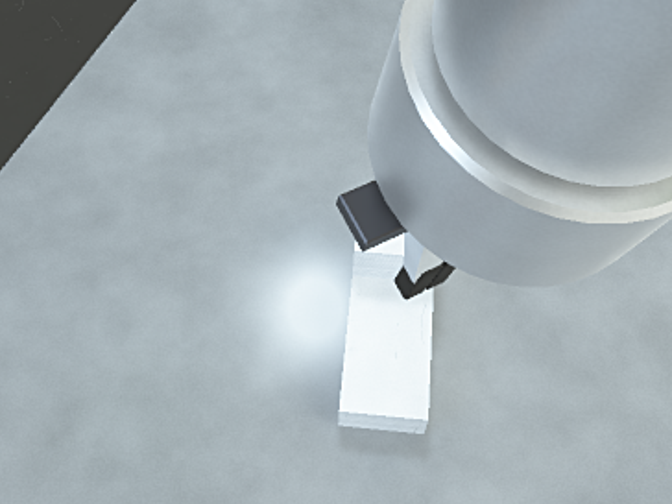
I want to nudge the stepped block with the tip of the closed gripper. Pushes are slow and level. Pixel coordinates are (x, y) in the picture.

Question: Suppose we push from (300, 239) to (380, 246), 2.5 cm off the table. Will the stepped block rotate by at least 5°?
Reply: Yes.
